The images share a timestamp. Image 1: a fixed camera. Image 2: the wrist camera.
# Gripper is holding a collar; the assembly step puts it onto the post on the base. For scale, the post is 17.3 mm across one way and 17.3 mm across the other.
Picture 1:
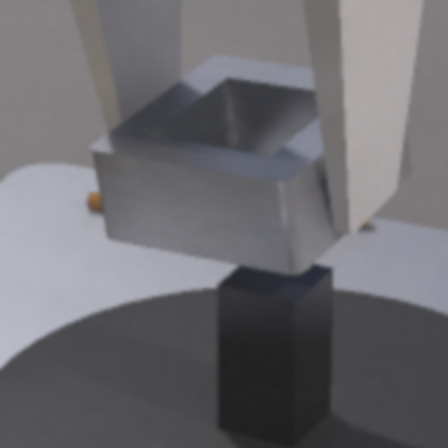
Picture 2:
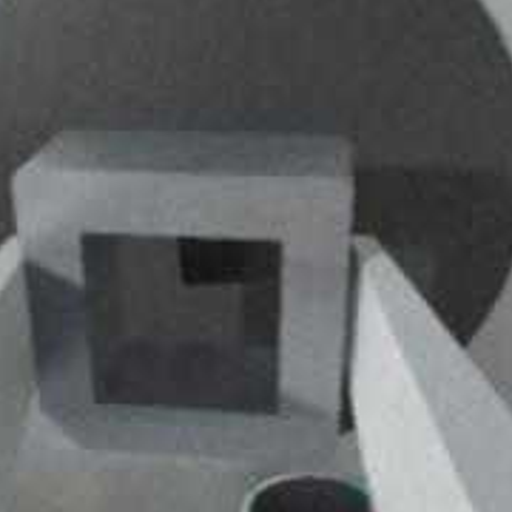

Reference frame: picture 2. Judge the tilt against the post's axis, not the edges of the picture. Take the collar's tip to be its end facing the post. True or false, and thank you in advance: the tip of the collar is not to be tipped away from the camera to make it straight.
False
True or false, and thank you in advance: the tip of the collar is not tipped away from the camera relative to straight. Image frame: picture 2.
True
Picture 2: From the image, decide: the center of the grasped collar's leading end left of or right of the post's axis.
Left
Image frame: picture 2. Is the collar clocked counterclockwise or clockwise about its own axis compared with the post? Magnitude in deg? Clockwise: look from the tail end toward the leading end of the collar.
Clockwise, 5°
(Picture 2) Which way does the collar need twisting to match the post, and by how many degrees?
Counterclockwise, 5°
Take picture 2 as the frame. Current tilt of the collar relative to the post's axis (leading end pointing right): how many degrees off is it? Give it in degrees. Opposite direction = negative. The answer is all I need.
5
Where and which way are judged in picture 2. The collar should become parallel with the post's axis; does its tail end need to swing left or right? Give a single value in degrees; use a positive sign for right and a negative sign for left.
5
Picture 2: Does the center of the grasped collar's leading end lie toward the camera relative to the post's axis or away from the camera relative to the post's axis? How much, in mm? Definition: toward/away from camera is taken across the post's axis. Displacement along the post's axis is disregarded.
Away, 1.2 mm
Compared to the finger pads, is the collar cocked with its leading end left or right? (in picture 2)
Right
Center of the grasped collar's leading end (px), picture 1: [261, 205]
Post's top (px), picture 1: [276, 275]
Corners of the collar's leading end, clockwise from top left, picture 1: [102, 239], [227, 141], [416, 172], [299, 277]
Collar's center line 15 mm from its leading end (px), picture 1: [251, 137]
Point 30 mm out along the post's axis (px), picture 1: [277, 137]
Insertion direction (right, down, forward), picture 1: [-0.02, 0.88, 0.47]
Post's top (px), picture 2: [225, 237]
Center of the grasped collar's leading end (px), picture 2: [203, 269]
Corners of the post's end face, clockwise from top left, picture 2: [171, 193], [271, 186], [277, 280], [181, 286]
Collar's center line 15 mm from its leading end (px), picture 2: [187, 311]
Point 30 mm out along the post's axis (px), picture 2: [219, 298]
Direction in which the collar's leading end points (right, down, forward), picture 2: [0.13, -0.43, 0.89]
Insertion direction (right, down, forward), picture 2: [0.04, -0.35, 0.94]
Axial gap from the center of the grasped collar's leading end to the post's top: 15.0 mm
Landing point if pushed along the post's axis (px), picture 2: [207, 241]
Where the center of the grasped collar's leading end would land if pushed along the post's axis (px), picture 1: [260, 273]
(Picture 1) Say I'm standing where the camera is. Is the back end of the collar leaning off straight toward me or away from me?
Toward
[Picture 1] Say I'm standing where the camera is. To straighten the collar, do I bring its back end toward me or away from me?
Away
